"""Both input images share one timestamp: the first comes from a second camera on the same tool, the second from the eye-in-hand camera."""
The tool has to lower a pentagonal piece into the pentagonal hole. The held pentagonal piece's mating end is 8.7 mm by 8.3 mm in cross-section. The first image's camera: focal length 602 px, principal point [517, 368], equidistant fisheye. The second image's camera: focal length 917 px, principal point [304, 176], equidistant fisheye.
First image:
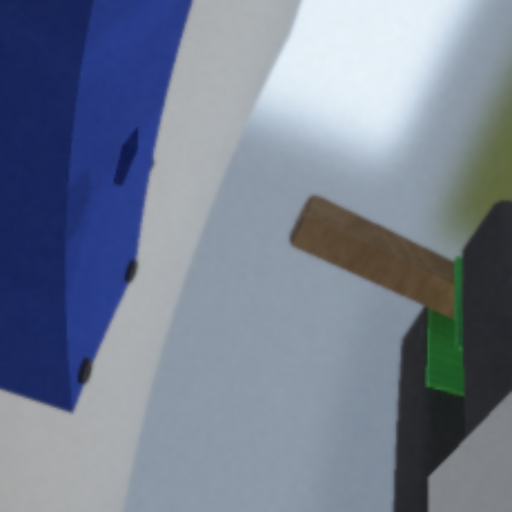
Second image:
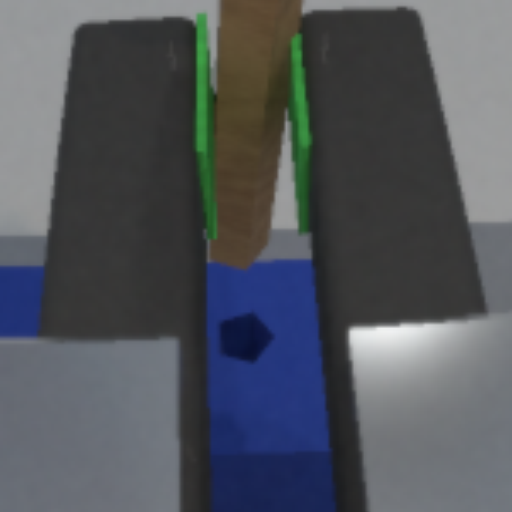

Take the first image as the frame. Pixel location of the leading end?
[298, 220]
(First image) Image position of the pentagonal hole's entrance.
[126, 158]
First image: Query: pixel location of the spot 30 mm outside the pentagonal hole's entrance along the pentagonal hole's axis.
[306, 218]
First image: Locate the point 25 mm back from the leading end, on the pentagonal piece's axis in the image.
[438, 285]
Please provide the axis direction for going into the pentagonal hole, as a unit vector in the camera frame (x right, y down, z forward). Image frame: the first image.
[-0.85, -0.27, -0.45]
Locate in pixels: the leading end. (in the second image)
[235, 246]
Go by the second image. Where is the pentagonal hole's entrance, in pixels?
[243, 337]
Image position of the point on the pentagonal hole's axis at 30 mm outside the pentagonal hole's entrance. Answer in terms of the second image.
[234, 235]
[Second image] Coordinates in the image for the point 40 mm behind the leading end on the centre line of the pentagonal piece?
[253, 43]
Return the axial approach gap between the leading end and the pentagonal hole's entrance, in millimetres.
28.8 mm
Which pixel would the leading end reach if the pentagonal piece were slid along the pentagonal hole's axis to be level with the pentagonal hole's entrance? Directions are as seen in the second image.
[244, 342]
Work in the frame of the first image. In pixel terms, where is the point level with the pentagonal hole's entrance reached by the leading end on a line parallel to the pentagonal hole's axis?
[124, 162]
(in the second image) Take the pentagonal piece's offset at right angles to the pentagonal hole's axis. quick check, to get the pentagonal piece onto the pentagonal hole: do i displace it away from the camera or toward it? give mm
away from the camera, 1.0 mm
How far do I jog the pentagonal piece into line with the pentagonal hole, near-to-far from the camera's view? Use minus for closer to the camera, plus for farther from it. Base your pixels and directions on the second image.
+1.0 mm
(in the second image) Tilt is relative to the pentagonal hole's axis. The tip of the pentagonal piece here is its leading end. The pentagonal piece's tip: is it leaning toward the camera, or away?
away
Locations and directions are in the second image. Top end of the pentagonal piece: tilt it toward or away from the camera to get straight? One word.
away
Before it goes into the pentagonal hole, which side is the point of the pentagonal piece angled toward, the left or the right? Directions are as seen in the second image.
It's angled toward the left.
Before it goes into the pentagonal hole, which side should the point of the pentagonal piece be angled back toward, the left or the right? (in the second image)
It should be angled back toward the right.
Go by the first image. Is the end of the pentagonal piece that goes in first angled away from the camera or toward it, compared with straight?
toward
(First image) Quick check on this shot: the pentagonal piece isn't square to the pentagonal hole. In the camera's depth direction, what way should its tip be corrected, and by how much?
Away from the camera, 2°
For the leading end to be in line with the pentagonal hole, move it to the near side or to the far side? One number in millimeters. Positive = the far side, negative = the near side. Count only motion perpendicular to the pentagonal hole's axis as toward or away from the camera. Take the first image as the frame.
+0.7
